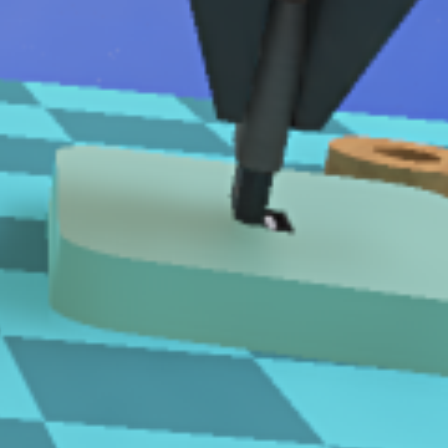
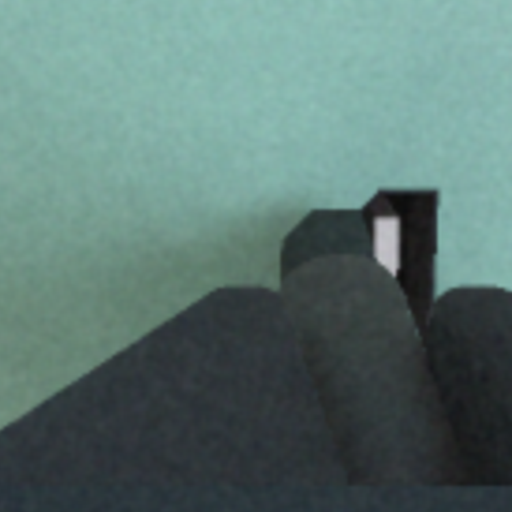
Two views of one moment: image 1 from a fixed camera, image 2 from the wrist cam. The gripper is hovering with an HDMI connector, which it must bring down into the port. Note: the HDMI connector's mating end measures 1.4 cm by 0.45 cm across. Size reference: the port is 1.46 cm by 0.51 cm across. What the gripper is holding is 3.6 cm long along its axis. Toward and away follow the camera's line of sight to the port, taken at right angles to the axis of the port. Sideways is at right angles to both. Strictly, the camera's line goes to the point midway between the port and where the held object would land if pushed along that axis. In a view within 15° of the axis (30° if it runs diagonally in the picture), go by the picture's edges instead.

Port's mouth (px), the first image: [272, 220]
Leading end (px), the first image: [245, 209]
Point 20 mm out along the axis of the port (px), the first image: [294, 97]
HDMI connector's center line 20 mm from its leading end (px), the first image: [269, 91]
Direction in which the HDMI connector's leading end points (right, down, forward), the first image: [-0.09, 0.90, 0.42]
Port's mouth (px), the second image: [386, 312]
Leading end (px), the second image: [316, 315]
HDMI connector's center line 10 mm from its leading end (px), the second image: [336, 395]
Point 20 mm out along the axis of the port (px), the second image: [445, 435]
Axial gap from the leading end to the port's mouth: 1.1 mm
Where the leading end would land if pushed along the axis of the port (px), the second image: [314, 310]
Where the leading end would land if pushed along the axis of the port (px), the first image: [244, 216]
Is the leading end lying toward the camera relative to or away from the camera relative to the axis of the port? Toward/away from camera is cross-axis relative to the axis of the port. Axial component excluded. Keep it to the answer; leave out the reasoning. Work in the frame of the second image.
Toward
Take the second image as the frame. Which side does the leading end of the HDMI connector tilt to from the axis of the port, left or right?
Right
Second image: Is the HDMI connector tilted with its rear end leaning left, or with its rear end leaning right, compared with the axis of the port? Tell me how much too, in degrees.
2.9° left
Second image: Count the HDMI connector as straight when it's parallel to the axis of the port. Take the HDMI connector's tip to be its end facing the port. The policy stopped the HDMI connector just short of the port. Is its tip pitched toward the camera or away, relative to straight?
Its tip is pitched toward the camera.
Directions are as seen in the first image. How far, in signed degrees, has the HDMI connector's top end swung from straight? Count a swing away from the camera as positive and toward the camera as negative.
-7.6°
